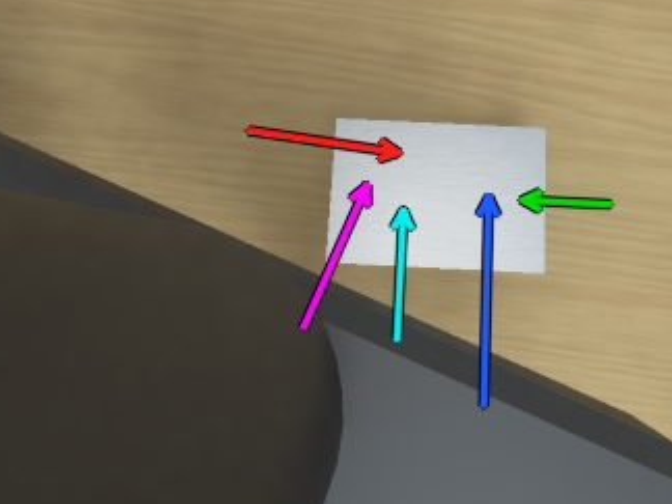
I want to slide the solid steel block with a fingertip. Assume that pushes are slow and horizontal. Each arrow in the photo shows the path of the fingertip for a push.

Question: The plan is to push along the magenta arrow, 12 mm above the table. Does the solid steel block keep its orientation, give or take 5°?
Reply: No.
